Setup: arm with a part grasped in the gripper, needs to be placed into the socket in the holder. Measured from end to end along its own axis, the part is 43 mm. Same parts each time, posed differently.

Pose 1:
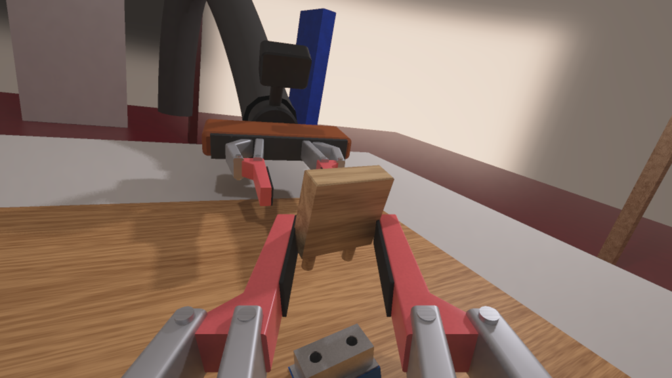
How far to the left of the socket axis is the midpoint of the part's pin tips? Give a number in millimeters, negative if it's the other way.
2

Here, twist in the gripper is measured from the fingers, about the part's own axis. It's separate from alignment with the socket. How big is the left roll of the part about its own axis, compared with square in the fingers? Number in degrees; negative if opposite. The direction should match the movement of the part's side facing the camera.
-28

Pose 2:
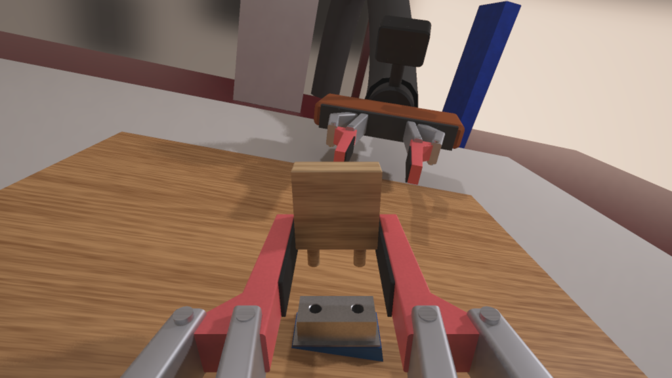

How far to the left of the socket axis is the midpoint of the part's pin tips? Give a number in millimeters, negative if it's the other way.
0

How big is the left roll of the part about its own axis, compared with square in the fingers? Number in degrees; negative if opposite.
0

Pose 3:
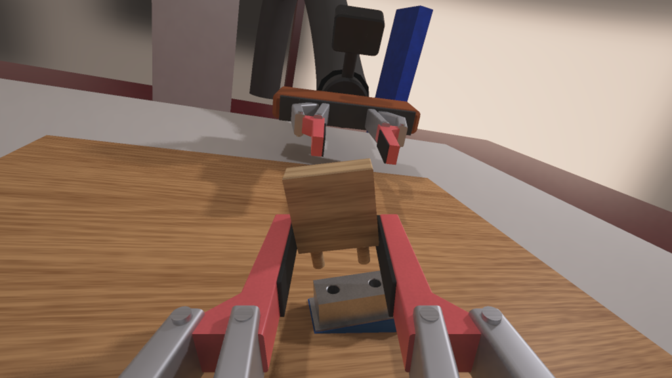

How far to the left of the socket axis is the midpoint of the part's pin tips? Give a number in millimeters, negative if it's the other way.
5

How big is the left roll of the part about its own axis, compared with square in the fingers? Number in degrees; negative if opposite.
0

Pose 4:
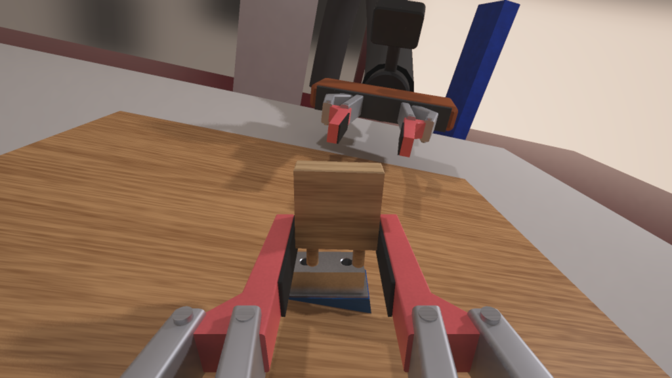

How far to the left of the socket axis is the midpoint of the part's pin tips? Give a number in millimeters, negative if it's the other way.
-4

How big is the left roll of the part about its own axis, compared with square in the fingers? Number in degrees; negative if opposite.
0

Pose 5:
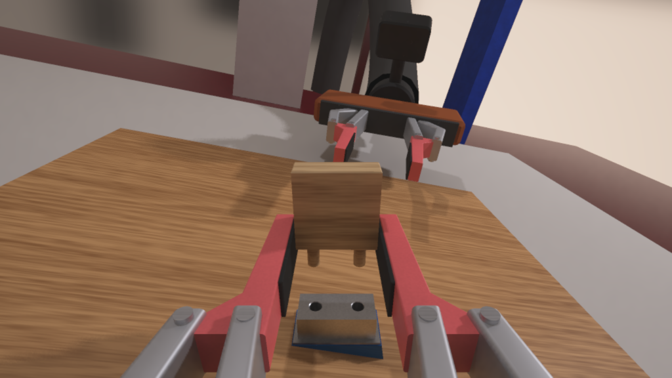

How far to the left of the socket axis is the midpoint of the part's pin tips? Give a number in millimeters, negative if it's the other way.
0

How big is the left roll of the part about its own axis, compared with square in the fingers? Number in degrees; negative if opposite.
0

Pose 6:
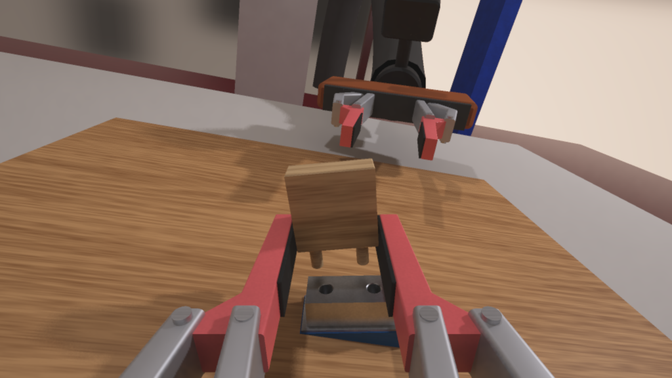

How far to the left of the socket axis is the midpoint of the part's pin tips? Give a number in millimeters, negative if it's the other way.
4

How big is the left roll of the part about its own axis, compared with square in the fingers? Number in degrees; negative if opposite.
0

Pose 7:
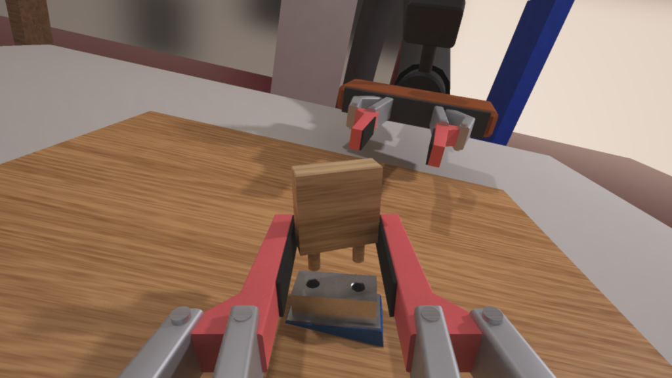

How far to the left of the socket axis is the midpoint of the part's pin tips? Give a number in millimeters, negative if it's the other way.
-1

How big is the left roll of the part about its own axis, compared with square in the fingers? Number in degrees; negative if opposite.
-16

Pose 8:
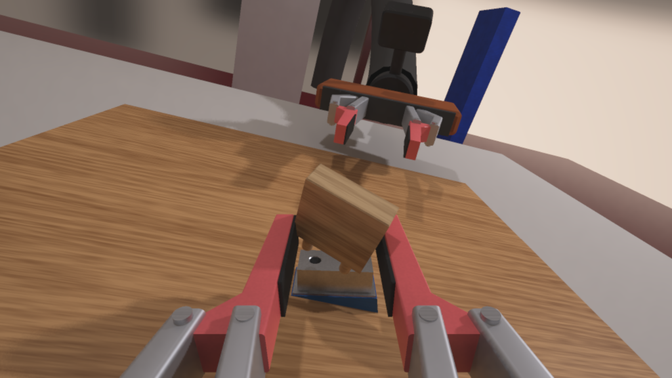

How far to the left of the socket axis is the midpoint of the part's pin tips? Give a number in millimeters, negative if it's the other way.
5

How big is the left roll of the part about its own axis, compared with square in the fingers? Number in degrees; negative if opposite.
28
